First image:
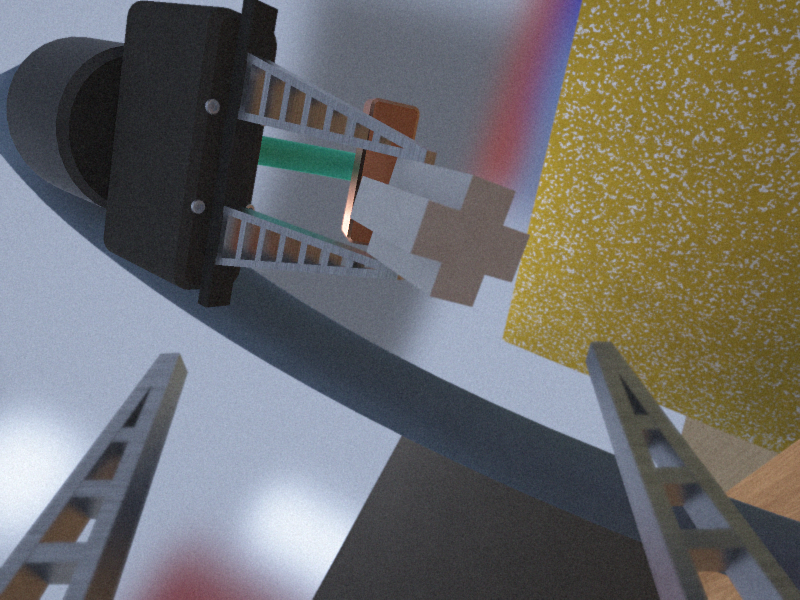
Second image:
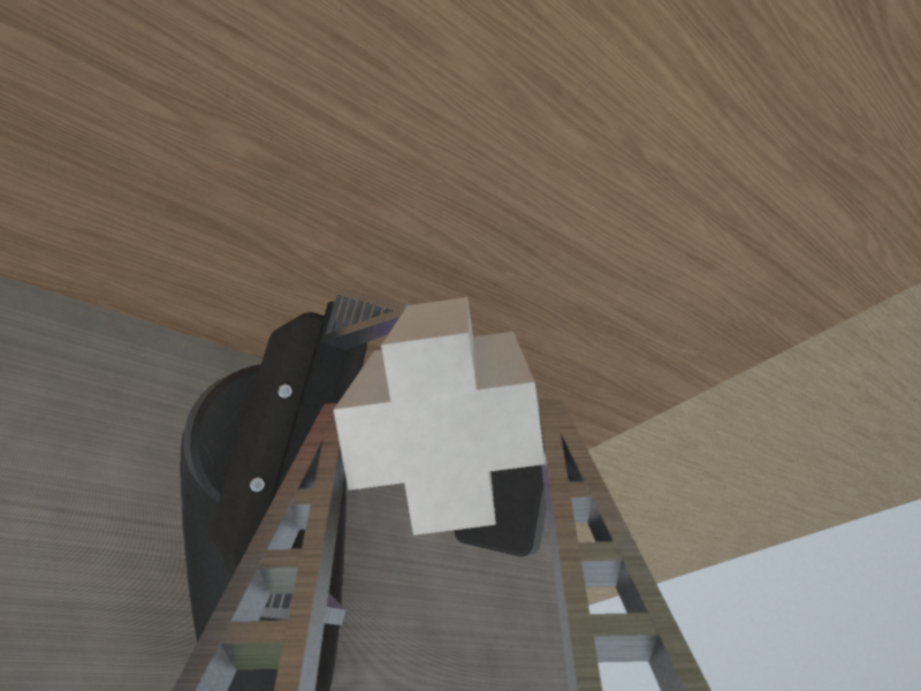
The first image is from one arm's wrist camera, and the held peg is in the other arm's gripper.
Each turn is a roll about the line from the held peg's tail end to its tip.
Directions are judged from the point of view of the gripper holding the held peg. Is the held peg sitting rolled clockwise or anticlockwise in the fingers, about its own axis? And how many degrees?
Anticlockwise, 6.4°
